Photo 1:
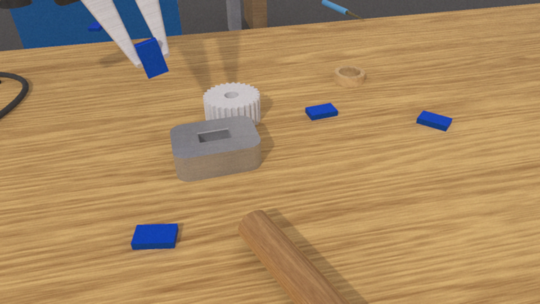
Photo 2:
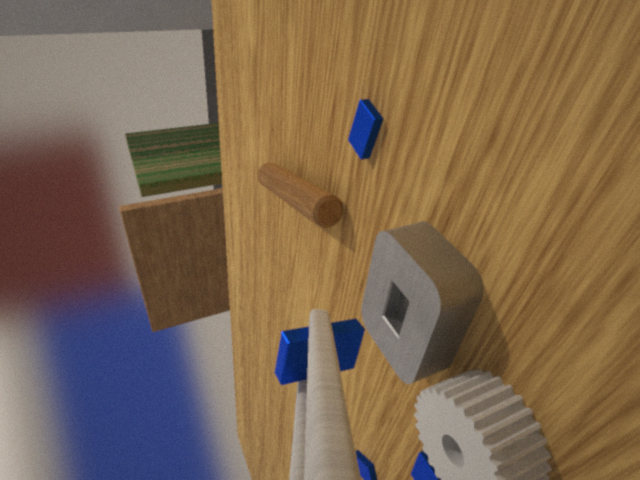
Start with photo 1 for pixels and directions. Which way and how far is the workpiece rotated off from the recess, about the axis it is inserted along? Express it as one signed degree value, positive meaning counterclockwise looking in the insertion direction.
+9.4°
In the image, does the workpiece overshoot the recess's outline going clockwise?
No.
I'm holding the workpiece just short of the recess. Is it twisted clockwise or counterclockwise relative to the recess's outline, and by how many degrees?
Counterclockwise, 9.4 degrees.
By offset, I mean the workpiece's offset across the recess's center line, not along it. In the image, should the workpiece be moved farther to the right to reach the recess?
Yes
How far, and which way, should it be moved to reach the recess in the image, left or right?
31 mm right
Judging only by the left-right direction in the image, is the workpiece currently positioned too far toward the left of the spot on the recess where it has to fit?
Yes
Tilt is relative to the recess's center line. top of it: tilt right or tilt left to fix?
right
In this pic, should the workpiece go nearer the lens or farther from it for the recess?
Nearer
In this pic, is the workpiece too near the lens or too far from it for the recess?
Too far
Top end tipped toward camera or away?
toward
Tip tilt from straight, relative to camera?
1.7° away from the camera.
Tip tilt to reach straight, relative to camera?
1.7° toward the camera.
